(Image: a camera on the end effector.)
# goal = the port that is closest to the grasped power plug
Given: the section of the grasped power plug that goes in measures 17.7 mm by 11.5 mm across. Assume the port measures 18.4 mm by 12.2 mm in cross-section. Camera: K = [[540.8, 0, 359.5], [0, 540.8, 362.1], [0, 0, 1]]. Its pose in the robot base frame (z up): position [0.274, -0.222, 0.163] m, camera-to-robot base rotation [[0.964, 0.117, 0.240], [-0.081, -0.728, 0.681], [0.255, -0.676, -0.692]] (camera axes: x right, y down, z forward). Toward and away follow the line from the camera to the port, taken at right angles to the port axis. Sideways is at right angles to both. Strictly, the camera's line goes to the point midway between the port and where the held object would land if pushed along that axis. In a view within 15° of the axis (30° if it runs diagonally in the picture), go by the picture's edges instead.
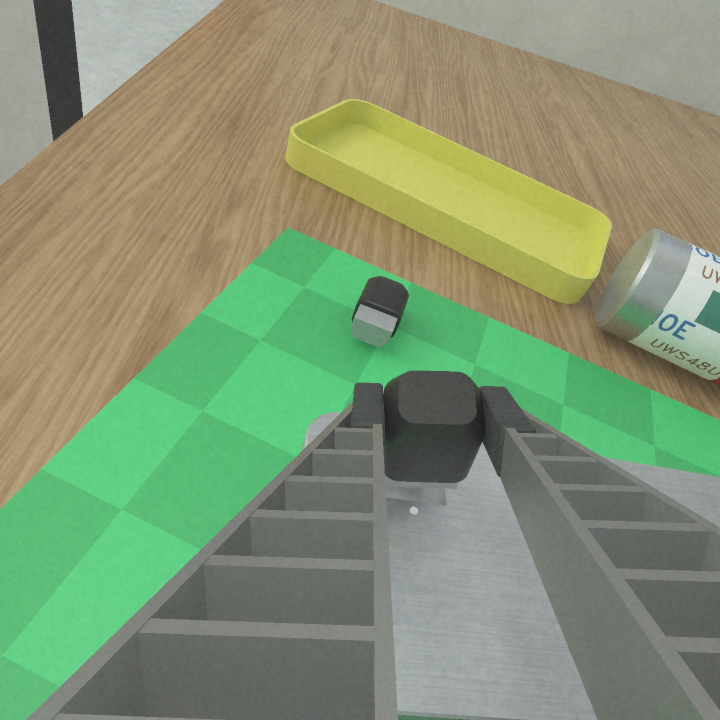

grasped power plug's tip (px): (419, 466)
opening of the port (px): (411, 480)
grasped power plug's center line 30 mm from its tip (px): (433, 410)
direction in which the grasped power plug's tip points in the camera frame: [0.00, 0.55, 0.83]
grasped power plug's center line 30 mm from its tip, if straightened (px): (465, 392)
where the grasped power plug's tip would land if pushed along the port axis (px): (411, 480)
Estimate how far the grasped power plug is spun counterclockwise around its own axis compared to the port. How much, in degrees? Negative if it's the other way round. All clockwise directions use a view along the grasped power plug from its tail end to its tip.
0
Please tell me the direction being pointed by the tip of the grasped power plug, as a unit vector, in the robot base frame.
[0.26, 0.16, -0.95]
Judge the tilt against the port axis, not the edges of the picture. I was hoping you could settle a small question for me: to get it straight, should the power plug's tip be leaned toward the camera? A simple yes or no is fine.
Yes
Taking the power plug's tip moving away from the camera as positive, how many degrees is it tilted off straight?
17°
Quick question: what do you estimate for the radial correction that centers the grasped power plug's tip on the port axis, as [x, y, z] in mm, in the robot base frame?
[-0.1, -0.2, 0.0]
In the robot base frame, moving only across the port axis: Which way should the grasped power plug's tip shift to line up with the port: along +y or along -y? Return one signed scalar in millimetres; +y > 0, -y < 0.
0
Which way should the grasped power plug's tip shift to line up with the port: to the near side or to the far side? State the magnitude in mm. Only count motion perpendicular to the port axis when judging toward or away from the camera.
0 mm
